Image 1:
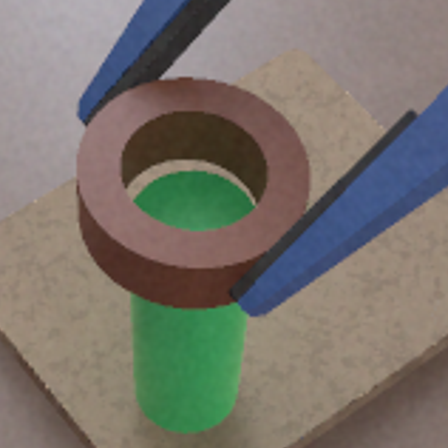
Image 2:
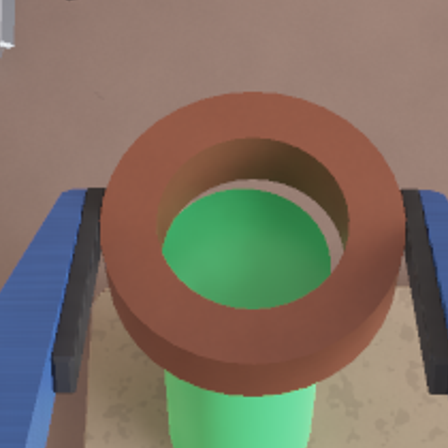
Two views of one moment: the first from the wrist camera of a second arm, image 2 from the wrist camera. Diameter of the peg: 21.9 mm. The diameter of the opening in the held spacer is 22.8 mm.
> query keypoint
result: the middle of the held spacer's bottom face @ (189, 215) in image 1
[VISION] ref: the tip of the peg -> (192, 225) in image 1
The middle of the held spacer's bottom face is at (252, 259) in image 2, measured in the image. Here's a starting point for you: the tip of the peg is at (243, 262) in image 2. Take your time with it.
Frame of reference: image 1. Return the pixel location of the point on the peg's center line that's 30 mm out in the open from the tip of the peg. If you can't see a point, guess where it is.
(198, 79)

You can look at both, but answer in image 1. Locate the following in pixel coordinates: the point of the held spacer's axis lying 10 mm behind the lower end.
(194, 171)

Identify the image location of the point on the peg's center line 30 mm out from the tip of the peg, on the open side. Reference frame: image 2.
(247, 129)

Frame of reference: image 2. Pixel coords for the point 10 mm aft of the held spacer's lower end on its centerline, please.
(253, 222)

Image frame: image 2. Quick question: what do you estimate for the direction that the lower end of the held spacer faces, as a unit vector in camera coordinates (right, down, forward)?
[-0.01, 0.52, 0.86]

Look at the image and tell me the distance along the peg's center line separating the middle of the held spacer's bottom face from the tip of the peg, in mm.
1.0

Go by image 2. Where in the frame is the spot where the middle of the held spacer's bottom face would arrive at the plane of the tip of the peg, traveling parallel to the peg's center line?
(252, 263)

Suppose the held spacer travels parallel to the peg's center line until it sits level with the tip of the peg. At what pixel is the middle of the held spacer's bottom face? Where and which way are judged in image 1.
(189, 220)

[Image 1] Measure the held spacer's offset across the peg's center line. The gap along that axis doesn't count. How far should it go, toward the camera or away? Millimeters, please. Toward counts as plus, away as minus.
+0.9 mm

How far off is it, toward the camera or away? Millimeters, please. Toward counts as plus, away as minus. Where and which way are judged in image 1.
-0.9 mm

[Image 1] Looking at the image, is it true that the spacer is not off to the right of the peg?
Yes

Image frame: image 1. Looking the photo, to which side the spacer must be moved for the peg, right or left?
Right

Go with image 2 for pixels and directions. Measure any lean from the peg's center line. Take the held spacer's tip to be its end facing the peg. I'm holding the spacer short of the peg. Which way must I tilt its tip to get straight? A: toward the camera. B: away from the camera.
A

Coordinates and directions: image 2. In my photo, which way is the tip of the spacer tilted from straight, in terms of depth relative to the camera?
Away from the camera
